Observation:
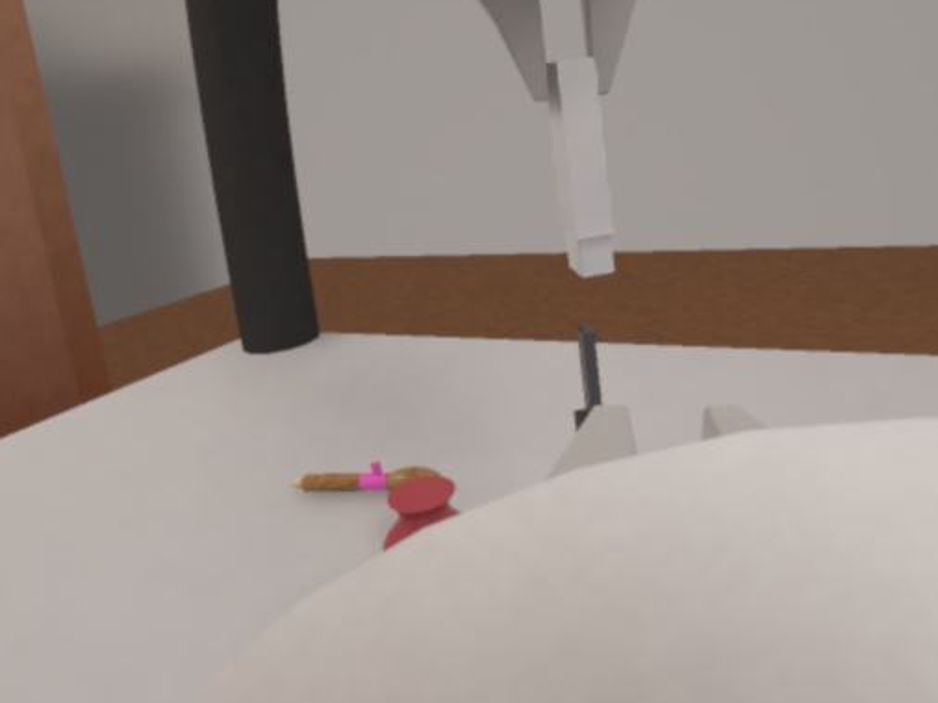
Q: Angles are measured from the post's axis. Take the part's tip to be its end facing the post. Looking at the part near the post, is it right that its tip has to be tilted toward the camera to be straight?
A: Yes
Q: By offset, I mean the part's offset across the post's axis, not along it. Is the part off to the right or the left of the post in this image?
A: The right
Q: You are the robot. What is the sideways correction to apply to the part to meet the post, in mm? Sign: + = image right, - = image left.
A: -3.5 mm
